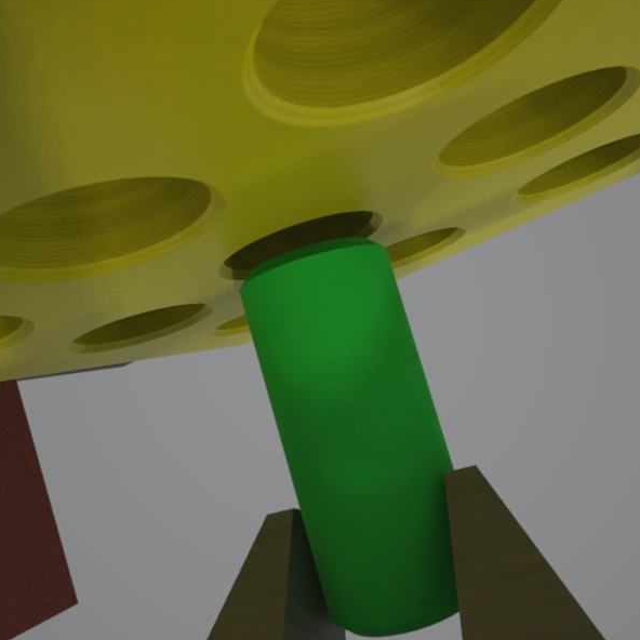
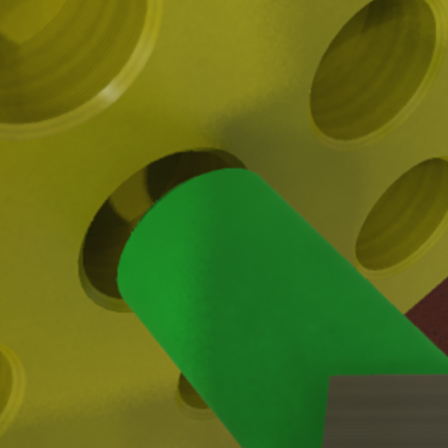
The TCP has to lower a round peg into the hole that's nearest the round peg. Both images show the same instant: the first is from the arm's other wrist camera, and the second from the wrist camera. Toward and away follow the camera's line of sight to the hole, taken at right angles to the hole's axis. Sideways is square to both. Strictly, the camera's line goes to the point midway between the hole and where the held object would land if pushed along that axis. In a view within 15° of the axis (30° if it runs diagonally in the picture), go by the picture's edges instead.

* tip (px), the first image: [309, 260]
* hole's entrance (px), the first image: [301, 248]
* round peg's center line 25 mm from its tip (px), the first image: [354, 411]
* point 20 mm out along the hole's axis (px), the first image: [342, 368]
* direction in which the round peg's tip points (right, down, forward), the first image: [-0.28, -0.95, 0.11]
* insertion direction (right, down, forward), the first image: [-0.32, -0.94, 0.12]
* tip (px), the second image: [190, 233]
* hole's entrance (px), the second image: [170, 233]
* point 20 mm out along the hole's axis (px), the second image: [257, 325]
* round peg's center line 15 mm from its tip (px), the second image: [255, 305]
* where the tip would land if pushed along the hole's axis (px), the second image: [183, 226]
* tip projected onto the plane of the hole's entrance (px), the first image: [306, 249]
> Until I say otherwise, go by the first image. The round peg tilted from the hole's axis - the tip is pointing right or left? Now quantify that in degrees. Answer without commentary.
right, 3°
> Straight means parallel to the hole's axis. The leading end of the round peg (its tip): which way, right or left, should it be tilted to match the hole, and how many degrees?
Left, 3°
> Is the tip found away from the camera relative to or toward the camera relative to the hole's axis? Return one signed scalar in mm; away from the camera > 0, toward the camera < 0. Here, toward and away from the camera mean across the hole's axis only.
+1.8
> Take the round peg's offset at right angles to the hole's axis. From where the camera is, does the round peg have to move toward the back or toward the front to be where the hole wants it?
front
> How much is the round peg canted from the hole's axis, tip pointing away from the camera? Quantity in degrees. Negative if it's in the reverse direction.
-1
